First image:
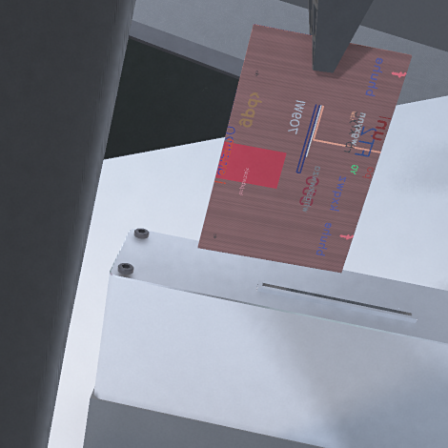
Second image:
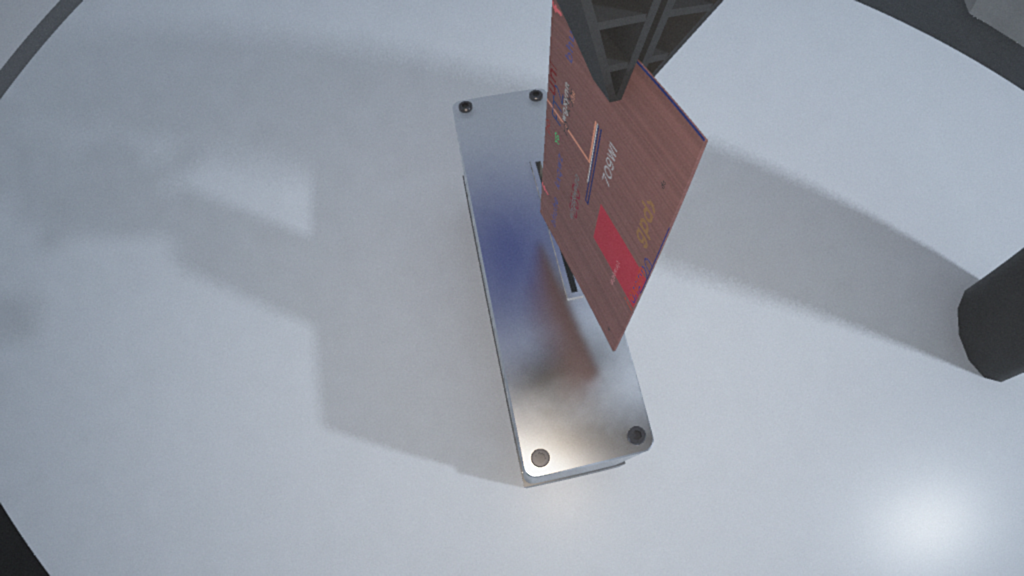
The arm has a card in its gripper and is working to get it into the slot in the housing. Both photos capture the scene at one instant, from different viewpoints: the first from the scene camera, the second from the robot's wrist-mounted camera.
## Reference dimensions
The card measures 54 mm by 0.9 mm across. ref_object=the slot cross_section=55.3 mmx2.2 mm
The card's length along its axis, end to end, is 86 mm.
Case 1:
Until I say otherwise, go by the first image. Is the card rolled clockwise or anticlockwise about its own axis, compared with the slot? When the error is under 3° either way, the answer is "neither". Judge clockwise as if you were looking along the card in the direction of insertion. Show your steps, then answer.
Across its tip, its midline runs from [201, 248] to [337, 272]
Matched to the slot, that would run from [202, 242] to [338, 278]
So it's rolled about 10° anticlockwise
So: Anticlockwise
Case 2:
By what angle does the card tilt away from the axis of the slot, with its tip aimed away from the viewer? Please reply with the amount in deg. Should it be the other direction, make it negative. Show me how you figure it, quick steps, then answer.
If it were straight, the card would be seen about 63° from end-on
It's seen about 61° from end-on
Its back end leans 63 - 61 = 2° toward the viewer, so its tip points away from the viewer
So: +2
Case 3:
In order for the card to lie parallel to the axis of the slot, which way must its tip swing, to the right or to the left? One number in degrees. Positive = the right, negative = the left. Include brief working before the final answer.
Tip at [270, 260]
50 mm back along its center line: [305, 137]
If it were straight, that would be at [295, 133]
The difference has a component of 10.6 px to the right
At about 2.92 px/mm, that's 10.6 / 2.92 = 3.6 mm
Its back end leans asin(3.6 / 50) = 4° that way, so its tip points to the left
So: +4
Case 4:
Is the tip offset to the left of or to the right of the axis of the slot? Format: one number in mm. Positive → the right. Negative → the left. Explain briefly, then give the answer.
Tip at [270, 260], slot at [336, 299]
Gap along the axis ≈ 10.1 mm
Pushed straight in, it lands at [265, 284]
Its miss has a component of 73.2 px to the left
Scale that way ≈ 2.75 px/mm
Offset = 73.2 / 2.75 = 26.6 mm
So: -26.6
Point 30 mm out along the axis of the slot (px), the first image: [353, 226]
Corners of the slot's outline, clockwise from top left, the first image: [263, 282], [411, 313], [411, 316], [262, 285]
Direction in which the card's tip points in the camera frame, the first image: [-0.20, 0.87, 0.45]
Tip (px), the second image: [575, 276]
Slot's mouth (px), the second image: [555, 221]
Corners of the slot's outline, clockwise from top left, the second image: [535, 162], [540, 161], [577, 291], [571, 292]
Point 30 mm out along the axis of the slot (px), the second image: [560, 170]
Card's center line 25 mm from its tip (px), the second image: [584, 231]
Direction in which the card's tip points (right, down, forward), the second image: [0.01, 0.47, 0.88]
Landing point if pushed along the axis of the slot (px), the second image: [572, 289]
